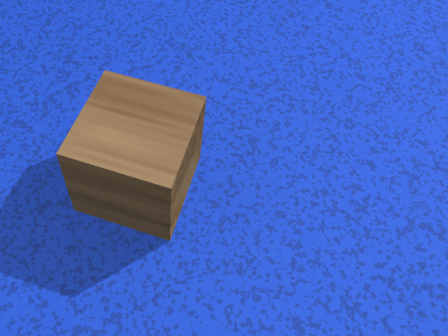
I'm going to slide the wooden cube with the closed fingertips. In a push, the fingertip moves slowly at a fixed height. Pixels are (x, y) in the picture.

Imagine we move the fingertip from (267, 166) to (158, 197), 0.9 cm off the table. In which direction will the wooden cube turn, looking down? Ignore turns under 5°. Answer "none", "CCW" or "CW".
CW
